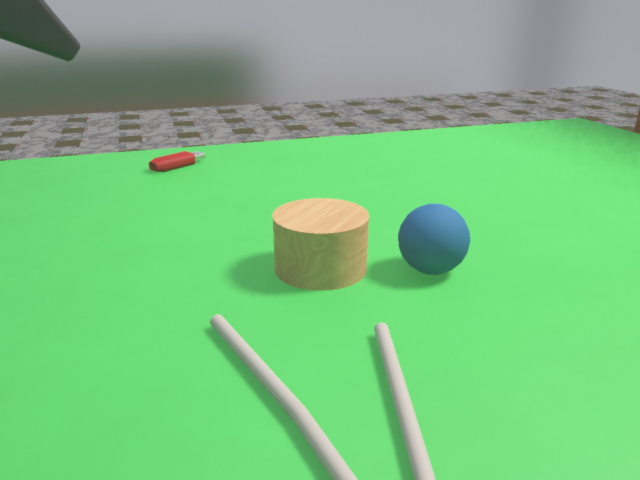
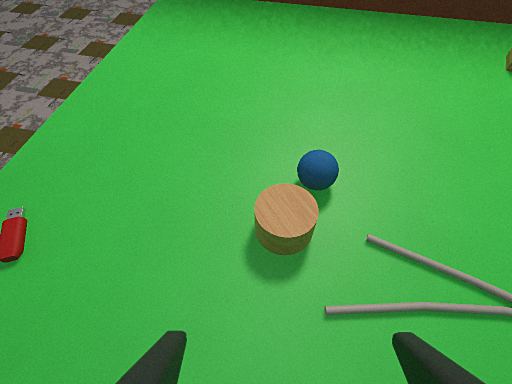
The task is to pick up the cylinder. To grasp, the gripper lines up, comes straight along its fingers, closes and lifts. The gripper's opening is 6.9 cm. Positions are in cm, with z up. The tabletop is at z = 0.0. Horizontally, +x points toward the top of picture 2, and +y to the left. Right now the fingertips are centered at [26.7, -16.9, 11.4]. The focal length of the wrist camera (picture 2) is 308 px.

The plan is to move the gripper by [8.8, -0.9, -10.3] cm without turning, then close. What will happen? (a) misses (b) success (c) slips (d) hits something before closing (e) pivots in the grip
c

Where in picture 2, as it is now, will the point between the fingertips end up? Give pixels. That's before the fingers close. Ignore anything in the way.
[282, 241]

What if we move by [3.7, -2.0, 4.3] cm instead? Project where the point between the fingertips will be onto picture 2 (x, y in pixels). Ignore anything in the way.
[362, 171]

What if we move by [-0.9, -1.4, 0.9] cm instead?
[340, 366]

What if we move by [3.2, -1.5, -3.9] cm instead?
[309, 284]

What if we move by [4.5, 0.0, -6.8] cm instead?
[275, 278]

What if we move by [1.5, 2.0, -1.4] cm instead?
[234, 305]

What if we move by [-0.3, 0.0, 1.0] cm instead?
[292, 342]

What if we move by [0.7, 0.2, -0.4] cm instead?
[280, 319]
